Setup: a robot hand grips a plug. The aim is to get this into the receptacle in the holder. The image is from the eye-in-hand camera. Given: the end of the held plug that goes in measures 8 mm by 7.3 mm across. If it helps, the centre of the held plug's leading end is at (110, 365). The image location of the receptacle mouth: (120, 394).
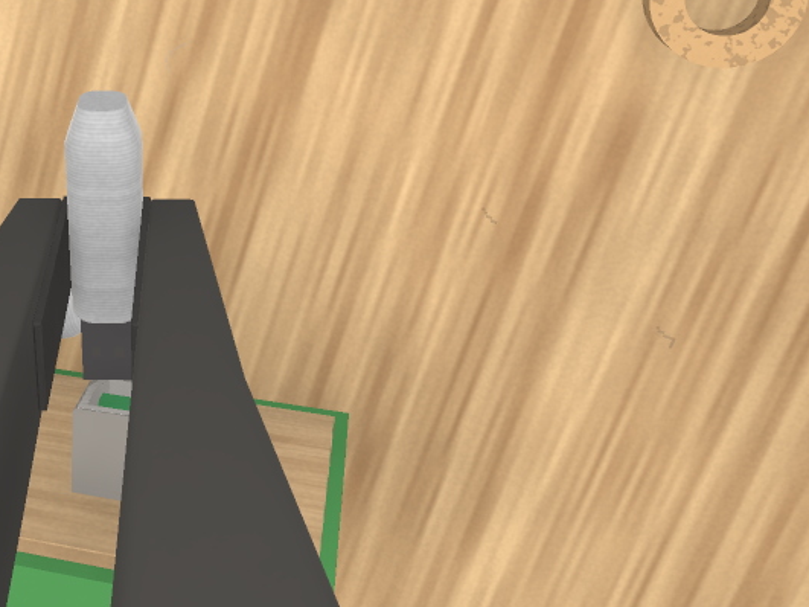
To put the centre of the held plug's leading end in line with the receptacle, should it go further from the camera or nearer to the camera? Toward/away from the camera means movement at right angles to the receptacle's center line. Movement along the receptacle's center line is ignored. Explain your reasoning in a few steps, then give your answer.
Tip at (110, 365), receptacle at (120, 394)
Gap along the axis ≈ 1.9 mm
Pushed straight in, it lands at (110, 375)
Its miss has a component of 19.3 px further from the camera
Scale that way ≈ 3.51 px/mm
Offset = 19.3 / 3.51 = 5.5 mm
Final answer: nearer
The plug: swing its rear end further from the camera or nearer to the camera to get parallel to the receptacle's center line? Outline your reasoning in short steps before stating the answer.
Tip at (110, 365)
30 mm back along its center line: (105, 202)
If it were straight, that would be at (114, 186)
The difference has a component of 12.5 px nearer to the camera
At about 2.4 px/mm, that's 12.5 / 2.4 = 5.2 mm
Its rear end leans asin(5.2 / 30) = 10° that way, so its tip points further from the camera
Final answer: further
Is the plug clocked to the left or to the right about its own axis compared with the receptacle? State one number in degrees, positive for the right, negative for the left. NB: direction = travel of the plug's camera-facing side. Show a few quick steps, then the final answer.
Across its tip, its midline runs from (85, 364) to (135, 365)
Matched to the receptacle, that would run from (86, 361) to (135, 368)
So it's rolled about 12° to the right
Final answer: 12
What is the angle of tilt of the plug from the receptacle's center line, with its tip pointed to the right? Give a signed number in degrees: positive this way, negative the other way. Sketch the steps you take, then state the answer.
Tip at (110, 365)
30 mm back along its center line: (105, 202)
If it were straight, that would be at (114, 186)
The difference has a component of 8.3 px to the left
At about 6.67 px/mm, that's 8.3 / 6.67 = 1.2 mm
Its rear end leans asin(1.2 / 30) = 2° that way, so its tip points to the right
Final answer: 2
